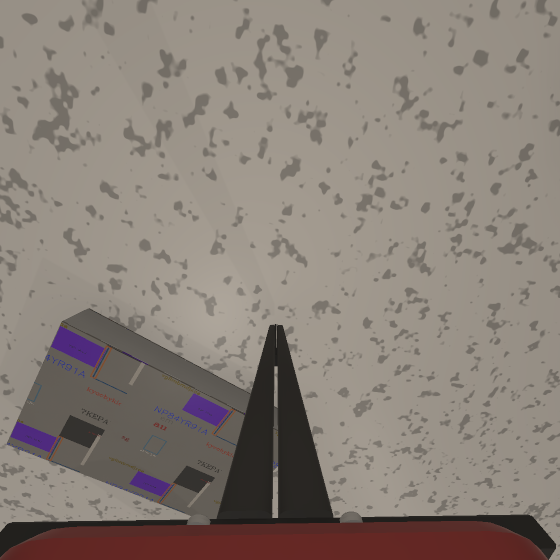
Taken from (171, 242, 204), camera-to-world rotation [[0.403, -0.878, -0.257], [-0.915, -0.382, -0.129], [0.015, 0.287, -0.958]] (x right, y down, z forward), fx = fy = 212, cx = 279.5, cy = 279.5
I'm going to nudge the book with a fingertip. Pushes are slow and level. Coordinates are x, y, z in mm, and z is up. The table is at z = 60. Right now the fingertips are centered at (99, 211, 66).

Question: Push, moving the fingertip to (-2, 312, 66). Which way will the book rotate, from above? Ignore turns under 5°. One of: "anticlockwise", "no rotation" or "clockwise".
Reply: anticlockwise

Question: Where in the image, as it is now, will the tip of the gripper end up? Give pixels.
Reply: (107, 389)

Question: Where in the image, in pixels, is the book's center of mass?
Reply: (162, 430)

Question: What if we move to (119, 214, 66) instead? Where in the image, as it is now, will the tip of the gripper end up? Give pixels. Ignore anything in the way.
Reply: (283, 304)

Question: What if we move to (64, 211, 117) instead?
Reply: (249, 430)
